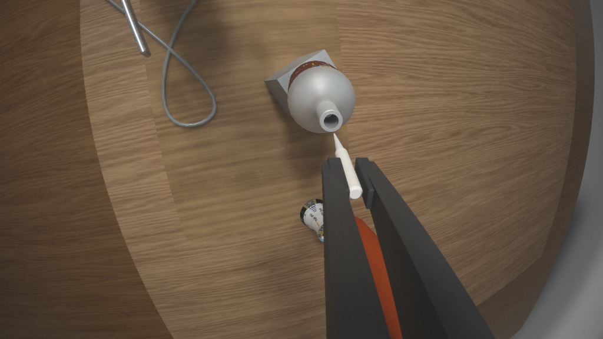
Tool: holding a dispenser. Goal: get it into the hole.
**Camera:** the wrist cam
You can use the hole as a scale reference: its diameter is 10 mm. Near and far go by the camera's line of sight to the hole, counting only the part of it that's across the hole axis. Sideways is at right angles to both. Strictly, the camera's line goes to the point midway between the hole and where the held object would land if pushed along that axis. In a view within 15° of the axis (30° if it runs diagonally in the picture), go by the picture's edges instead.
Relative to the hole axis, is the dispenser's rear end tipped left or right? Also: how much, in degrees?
Left, 1 degree
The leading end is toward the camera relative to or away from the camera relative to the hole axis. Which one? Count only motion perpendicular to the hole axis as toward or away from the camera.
Away
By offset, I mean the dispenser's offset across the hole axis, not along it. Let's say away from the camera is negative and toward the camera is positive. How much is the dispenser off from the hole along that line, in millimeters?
-3.2 mm
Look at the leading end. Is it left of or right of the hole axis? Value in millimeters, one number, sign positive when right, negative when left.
-1.6
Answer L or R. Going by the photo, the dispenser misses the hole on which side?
L
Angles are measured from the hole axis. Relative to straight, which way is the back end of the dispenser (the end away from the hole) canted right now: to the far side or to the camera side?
Far side
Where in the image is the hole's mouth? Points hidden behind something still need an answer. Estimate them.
[331, 121]
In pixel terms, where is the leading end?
[334, 134]
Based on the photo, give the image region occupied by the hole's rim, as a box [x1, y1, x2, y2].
[323, 114, 338, 128]
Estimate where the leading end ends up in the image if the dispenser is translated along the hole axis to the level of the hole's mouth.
[331, 126]
